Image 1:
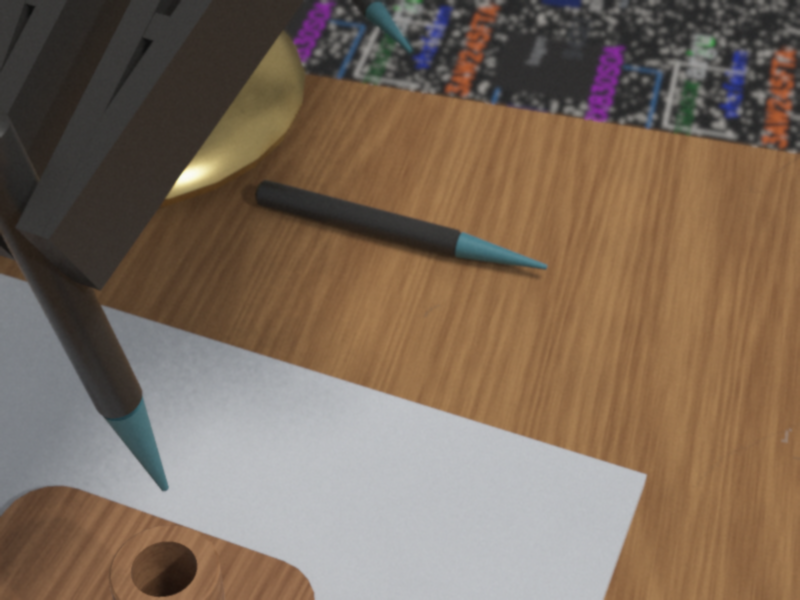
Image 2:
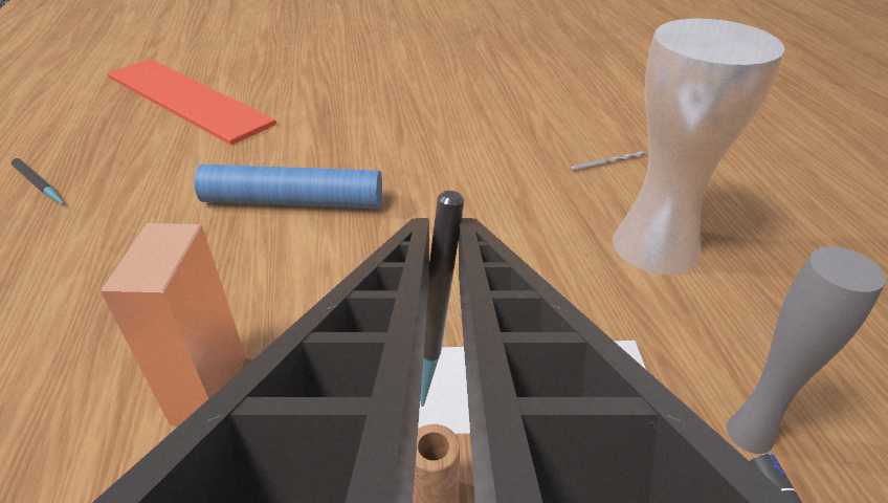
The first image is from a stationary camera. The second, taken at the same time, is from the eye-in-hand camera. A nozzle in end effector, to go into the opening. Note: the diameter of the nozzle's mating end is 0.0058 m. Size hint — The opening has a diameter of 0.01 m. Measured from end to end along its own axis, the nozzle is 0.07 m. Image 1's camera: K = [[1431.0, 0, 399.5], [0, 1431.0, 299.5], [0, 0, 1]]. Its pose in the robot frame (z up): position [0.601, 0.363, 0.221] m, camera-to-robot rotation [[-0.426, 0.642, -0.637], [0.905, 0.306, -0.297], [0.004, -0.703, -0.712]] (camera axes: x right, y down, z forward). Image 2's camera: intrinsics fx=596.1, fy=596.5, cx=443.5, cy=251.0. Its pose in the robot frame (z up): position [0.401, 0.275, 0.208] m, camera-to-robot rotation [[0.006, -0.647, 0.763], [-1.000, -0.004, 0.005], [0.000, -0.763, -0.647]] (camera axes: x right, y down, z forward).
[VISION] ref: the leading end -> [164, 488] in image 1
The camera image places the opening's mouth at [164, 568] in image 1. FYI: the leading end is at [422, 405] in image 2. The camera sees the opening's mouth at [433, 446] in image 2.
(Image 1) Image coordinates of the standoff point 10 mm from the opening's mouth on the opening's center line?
[156, 529]

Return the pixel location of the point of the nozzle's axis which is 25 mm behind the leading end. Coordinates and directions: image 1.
[109, 380]

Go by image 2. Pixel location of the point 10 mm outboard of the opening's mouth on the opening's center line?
[433, 428]

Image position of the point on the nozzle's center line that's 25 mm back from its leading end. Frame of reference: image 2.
[431, 340]

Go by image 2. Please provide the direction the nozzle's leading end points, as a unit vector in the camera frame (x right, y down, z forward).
[-0.12, 0.84, 0.54]

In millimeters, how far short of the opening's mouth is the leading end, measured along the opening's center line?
21.7 mm

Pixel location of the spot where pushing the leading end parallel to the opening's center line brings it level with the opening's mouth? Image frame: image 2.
[423, 446]

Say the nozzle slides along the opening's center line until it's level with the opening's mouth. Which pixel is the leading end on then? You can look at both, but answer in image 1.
[181, 576]

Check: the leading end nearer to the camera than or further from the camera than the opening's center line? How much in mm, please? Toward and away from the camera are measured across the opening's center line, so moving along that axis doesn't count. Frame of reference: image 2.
0.2 mm further

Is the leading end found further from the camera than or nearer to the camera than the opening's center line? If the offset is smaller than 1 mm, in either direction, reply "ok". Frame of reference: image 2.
ok

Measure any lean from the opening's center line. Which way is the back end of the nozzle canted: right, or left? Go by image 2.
It's canted right.

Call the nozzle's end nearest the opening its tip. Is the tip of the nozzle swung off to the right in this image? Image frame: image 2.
No.

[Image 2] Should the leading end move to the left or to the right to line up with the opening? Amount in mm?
3.0 mm right

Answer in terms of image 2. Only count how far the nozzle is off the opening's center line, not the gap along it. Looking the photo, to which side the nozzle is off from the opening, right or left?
Left

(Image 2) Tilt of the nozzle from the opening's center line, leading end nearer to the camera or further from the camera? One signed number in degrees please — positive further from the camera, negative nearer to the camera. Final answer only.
-7
